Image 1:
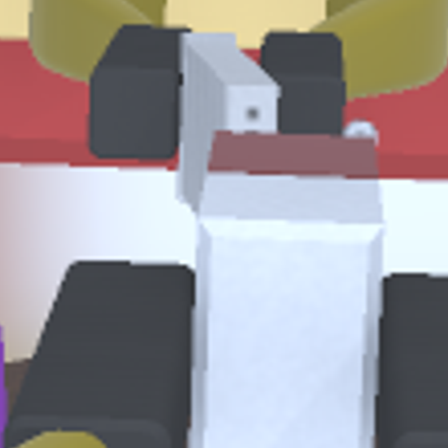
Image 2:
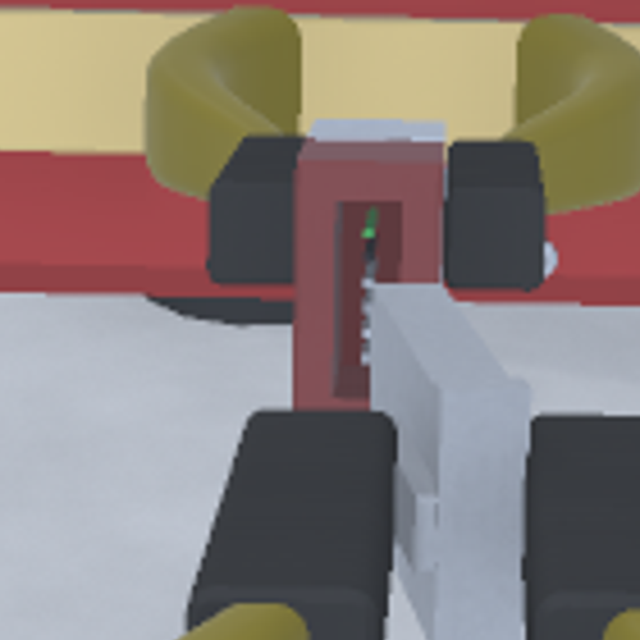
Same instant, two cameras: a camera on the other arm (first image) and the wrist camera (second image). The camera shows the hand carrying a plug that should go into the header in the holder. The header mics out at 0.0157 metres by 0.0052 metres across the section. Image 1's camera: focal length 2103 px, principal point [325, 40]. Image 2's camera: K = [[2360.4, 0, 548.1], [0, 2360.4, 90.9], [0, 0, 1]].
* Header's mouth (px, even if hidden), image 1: [288, 279]
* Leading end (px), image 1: [250, 171]
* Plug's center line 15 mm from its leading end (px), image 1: [222, 137]
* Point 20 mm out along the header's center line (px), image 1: [291, 205]
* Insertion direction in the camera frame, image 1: [0.01, 0.19, -0.98]
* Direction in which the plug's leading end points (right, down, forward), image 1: [0.21, 0.15, -0.97]
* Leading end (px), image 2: [402, 393]
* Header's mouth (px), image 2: [366, 300]
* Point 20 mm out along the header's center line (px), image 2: [353, 363]
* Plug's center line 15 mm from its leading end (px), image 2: [445, 469]
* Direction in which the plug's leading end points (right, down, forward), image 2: [-0.23, -0.18, 0.96]
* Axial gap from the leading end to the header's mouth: 29.2 mm
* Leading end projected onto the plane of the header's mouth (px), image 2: [414, 297]
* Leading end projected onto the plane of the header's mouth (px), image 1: [238, 272]

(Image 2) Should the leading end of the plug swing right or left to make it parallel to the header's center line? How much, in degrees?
11° right

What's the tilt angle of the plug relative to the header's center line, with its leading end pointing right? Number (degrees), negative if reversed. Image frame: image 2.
-11

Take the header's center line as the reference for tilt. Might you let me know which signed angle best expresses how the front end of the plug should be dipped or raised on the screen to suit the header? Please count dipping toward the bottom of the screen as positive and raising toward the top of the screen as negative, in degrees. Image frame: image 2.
+3°

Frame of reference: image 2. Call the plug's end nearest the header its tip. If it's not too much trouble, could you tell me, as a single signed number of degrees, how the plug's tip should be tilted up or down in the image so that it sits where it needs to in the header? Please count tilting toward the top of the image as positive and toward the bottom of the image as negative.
-3°

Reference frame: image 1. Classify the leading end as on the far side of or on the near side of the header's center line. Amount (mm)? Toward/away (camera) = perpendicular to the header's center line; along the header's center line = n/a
0.2 mm to the near side
